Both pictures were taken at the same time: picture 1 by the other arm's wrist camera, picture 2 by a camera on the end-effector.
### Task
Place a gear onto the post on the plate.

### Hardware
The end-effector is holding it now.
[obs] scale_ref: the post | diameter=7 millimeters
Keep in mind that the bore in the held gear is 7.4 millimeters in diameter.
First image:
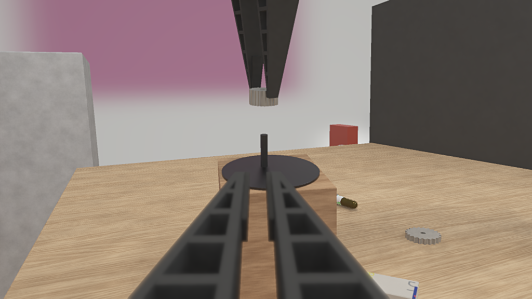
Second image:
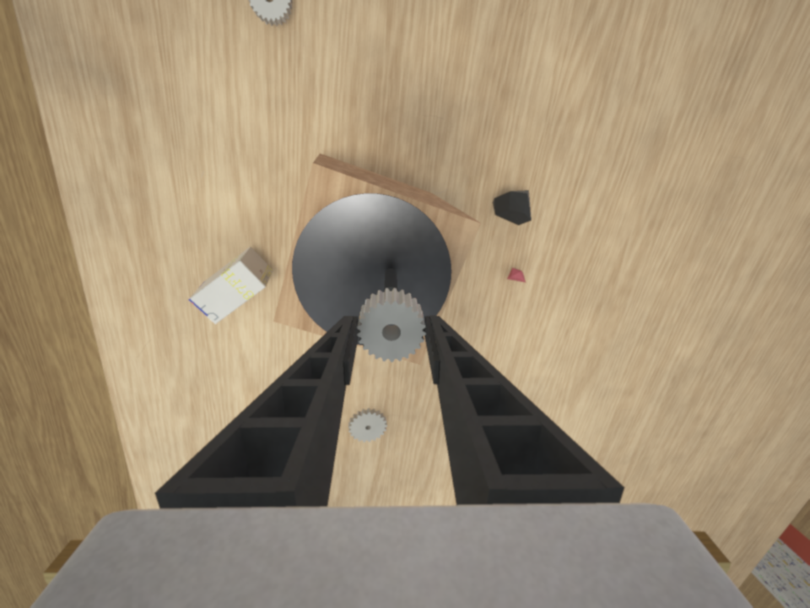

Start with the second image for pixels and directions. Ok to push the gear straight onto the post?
Yes. It's lined up and straight, so guide it straight on.
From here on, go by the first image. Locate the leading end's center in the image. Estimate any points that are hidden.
(263, 104)
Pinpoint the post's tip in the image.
(264, 134)
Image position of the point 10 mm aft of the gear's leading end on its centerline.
(263, 93)
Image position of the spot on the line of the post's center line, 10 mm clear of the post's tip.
(263, 124)
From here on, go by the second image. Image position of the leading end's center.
(391, 317)
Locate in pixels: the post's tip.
(390, 293)
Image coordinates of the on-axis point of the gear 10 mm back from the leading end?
(391, 328)
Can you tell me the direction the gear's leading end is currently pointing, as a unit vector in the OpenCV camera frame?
[-0.02, -0.37, 0.93]
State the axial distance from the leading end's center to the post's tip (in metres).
0.0290
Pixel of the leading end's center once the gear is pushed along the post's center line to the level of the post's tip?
(391, 293)
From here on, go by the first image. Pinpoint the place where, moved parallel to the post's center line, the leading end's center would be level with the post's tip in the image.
(263, 134)
